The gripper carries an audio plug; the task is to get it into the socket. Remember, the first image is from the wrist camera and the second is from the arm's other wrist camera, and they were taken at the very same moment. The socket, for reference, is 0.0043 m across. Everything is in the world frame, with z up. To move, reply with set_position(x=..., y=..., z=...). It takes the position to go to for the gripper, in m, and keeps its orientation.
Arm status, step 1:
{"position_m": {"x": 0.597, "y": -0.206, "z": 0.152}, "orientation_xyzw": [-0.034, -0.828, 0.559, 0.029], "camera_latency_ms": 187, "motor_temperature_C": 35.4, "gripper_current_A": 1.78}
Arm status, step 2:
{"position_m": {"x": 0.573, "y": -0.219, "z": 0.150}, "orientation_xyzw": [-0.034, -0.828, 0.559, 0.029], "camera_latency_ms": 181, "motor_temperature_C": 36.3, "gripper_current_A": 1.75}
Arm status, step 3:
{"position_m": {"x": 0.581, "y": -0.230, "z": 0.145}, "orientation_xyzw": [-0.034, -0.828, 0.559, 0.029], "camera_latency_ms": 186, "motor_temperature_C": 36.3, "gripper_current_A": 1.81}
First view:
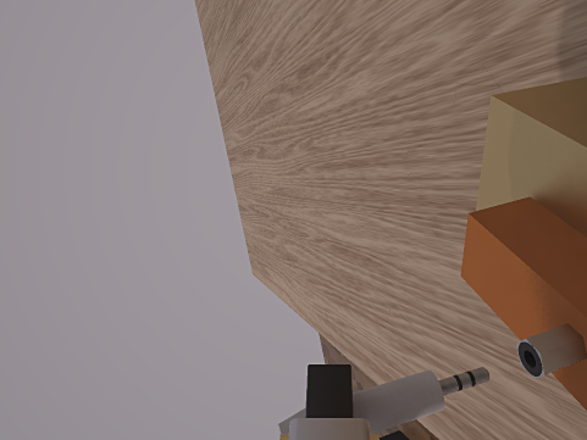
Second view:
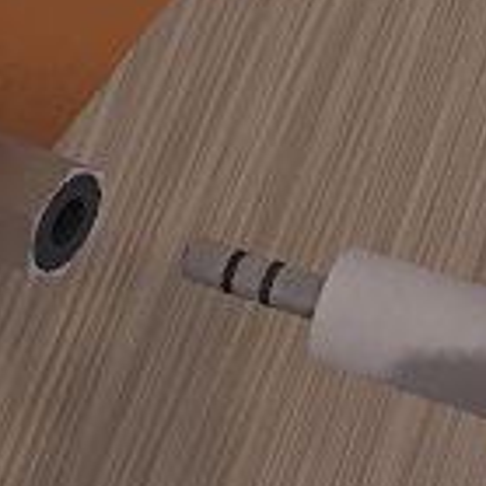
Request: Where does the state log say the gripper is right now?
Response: {"x": 0.581, "y": -0.230, "z": 0.145}
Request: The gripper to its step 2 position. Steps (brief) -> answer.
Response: Now at {"x": 0.581, "y": -0.230, "z": 0.145}
Move by {"x": -0.008, "y": 0.011, "z": 0.005}
x: 0.581 - 0.008 = 0.573
y: -0.230 + 0.011 = -0.219
z: 0.145 + 0.005 = 0.150
Final answer: set_position(x=0.573, y=-0.219, z=0.150)
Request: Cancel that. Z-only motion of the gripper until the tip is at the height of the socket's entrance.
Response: set_position(x=0.581, y=-0.230, z=0.133)
